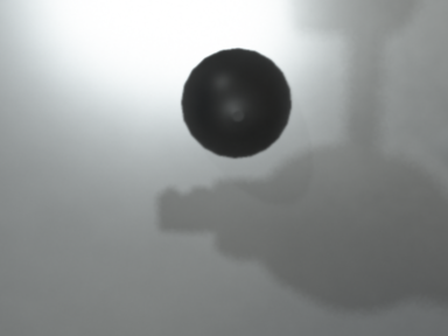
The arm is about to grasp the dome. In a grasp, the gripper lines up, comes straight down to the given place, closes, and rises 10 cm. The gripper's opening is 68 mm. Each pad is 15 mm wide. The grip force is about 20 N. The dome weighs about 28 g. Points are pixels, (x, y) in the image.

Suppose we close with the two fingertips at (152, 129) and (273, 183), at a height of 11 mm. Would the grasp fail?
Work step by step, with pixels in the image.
Way in: clear.
The fingers overlap it by 8 mm from their tips.
They meet a corner or a slope.
That's too steep for friction to hold.
Answer: Yes.
